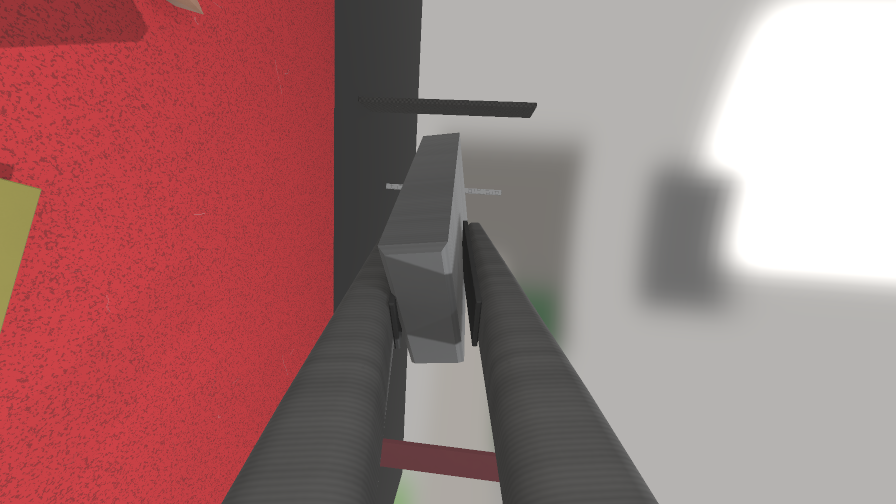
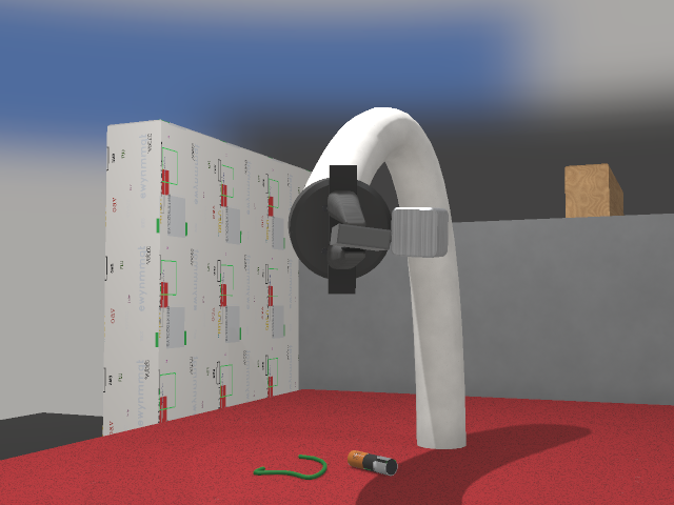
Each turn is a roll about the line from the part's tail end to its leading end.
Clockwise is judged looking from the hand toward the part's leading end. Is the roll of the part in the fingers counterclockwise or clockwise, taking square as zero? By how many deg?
counterclockwise, 7°
